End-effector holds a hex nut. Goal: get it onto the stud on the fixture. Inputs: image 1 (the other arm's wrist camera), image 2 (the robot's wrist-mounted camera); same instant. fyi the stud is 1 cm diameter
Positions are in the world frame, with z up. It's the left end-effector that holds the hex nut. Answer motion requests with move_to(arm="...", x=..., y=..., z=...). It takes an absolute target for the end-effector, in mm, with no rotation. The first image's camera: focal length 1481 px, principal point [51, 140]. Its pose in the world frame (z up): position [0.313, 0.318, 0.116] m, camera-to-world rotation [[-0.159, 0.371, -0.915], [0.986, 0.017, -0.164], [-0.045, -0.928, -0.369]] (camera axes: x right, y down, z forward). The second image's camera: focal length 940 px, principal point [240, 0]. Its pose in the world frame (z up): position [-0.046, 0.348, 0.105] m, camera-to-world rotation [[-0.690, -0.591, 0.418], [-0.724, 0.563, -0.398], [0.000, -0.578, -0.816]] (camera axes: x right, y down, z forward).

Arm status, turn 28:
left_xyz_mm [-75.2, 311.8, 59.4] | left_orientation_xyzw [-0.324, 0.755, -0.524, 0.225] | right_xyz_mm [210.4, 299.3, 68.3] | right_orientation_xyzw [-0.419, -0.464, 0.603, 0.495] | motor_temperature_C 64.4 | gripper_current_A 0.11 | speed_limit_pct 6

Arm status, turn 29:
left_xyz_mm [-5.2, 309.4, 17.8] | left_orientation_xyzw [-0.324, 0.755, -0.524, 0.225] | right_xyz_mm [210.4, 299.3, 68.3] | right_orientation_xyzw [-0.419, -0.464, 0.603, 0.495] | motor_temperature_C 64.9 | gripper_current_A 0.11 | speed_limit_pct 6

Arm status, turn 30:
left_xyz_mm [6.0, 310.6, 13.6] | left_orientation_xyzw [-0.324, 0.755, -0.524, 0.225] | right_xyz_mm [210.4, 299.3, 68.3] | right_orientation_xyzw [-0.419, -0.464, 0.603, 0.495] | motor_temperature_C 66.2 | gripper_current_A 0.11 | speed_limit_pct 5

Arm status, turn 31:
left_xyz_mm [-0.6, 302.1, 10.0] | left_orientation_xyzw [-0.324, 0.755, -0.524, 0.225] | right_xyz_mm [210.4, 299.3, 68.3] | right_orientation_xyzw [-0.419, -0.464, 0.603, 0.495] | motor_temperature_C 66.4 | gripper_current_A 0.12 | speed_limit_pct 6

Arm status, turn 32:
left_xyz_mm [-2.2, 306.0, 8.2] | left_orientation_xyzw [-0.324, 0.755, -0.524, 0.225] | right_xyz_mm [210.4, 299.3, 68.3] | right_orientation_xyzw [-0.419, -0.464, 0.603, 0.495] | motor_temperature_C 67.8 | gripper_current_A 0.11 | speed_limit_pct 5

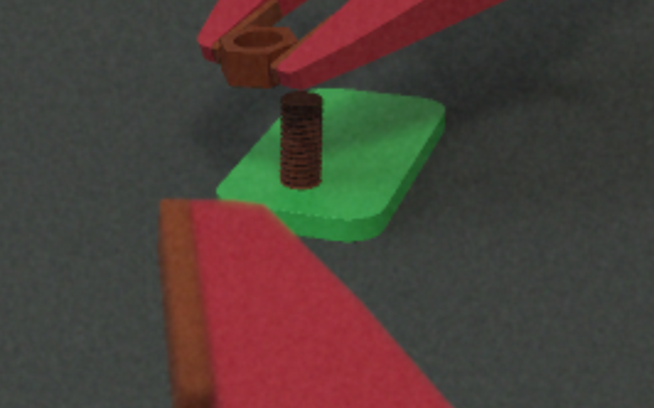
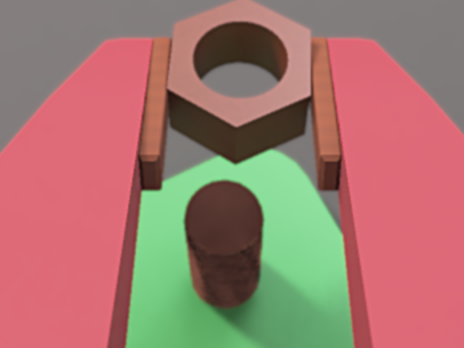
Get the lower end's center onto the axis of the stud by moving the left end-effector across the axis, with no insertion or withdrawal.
move_to(arm="left", x=-9.2, y=315.3, z=8.2)
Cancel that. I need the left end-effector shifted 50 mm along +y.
move_to(arm="left", x=-2.2, y=356.0, z=8.2)
